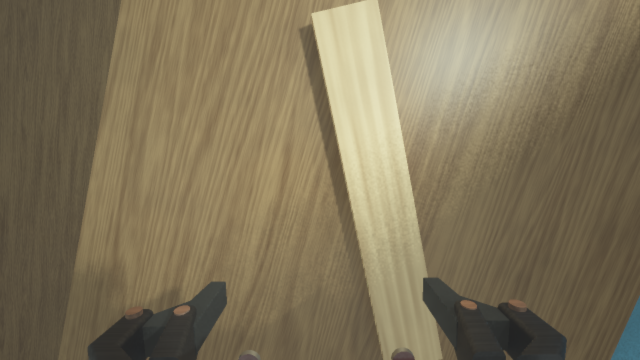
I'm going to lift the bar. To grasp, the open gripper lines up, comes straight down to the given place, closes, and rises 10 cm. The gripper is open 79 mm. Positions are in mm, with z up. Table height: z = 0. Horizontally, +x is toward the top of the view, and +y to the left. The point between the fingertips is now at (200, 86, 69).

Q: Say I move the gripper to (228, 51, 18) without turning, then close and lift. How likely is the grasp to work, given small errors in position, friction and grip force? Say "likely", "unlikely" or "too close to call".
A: unlikely

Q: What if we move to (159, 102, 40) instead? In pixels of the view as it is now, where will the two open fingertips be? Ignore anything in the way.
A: (218, 337) and (368, 334)

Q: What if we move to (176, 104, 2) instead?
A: (236, 273) and (356, 271)

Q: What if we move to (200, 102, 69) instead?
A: (186, 292) and (382, 289)

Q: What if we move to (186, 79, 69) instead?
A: (244, 326) and (437, 322)

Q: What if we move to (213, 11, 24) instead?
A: (387, 229) and (528, 226)
